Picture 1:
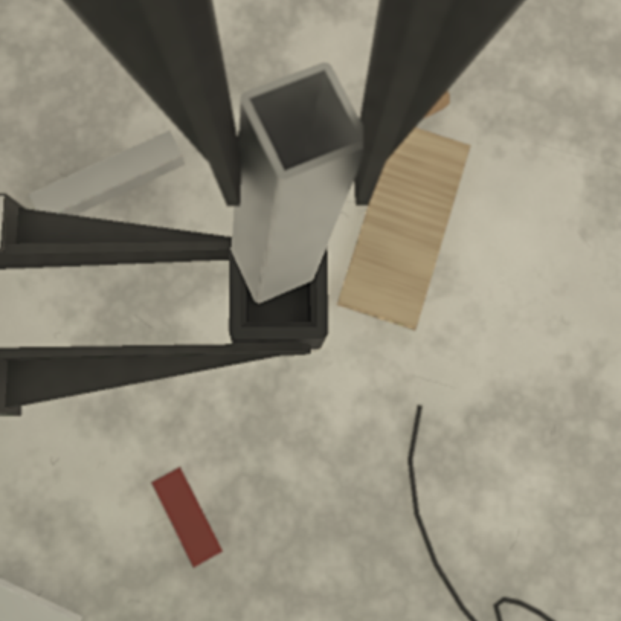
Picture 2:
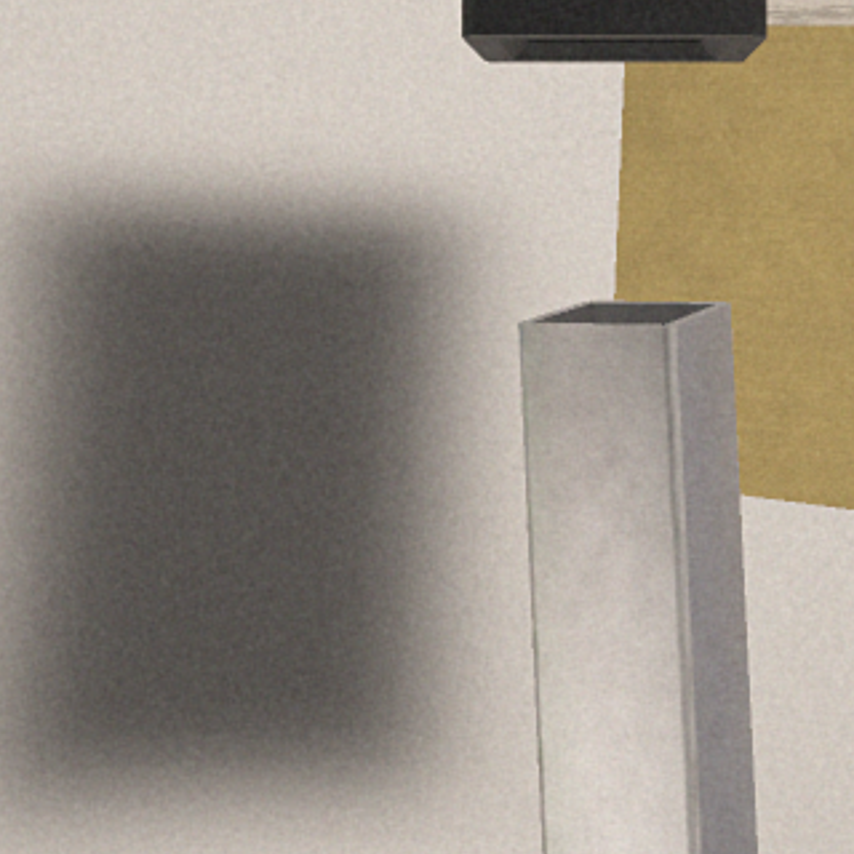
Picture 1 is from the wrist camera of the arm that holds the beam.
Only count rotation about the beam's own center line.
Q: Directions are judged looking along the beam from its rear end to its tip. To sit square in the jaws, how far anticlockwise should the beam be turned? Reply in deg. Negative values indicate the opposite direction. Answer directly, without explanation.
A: -25

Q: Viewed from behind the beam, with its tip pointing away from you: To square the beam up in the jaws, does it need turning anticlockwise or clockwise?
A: Clockwise
